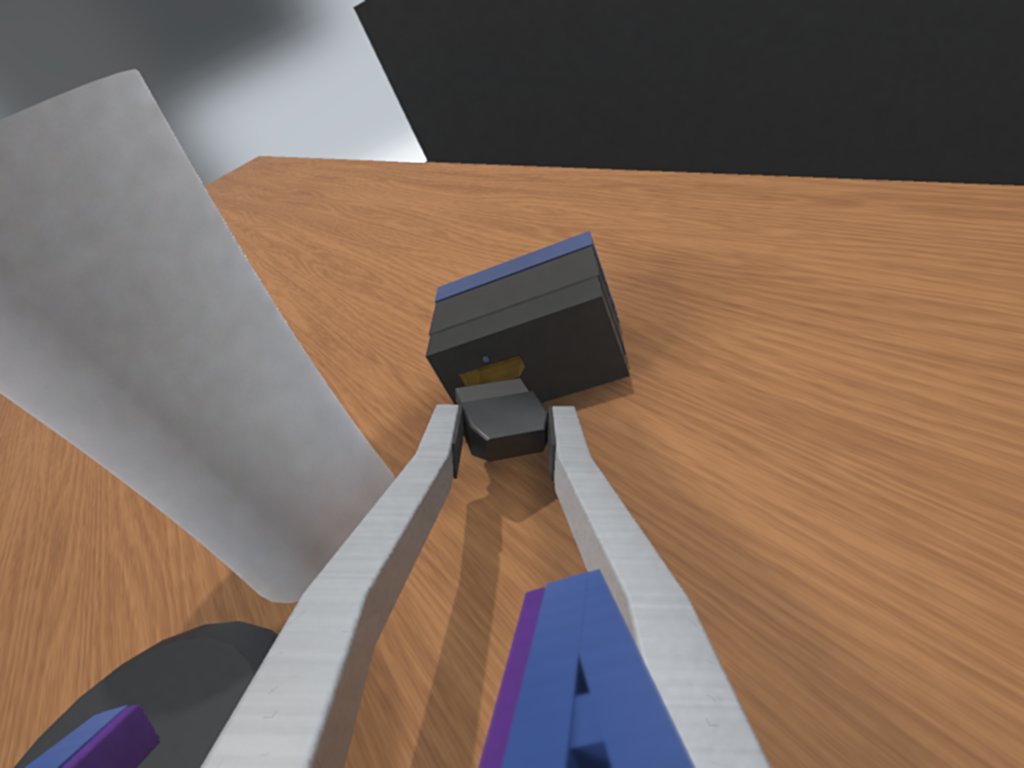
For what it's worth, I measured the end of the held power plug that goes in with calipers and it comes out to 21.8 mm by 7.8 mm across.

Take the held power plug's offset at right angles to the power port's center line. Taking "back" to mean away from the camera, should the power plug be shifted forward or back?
back
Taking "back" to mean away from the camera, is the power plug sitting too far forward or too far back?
too far forward
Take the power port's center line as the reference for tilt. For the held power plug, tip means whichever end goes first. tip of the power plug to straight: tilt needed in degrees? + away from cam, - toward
-9°
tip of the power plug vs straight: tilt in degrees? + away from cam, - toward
+9°
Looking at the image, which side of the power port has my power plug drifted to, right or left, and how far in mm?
Left, 1.5 mm
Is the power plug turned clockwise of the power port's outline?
Yes.
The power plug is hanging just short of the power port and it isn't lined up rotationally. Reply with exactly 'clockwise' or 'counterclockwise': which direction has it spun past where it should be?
clockwise
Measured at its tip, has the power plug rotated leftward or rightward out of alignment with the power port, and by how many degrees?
Leftward, 17°
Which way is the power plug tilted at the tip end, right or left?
Left
